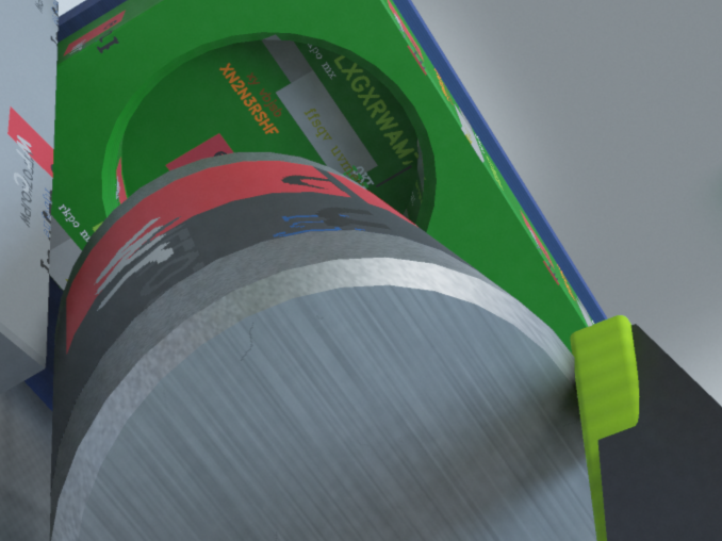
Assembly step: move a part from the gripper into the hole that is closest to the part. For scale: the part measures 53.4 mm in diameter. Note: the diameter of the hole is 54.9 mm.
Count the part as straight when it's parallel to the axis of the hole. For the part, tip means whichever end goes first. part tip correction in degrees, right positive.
9

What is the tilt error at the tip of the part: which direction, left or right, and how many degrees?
Left, 9°

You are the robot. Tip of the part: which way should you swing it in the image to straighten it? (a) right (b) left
a

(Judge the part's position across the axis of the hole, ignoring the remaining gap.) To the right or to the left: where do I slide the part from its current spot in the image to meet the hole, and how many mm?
To the right, 3.3 mm

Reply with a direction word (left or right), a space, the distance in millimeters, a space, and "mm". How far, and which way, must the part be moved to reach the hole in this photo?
right 3.3 mm

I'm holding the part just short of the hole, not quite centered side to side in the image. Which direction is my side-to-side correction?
Rightward.

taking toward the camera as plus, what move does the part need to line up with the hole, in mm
+2.4 mm

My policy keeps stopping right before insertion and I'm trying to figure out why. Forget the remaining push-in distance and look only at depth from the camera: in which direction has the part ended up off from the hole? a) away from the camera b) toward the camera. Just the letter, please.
a

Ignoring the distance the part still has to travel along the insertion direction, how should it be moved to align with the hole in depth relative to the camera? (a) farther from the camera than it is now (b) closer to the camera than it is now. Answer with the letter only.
b

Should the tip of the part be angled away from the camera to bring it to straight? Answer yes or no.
no

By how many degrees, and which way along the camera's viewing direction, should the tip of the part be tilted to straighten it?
16° toward the camera
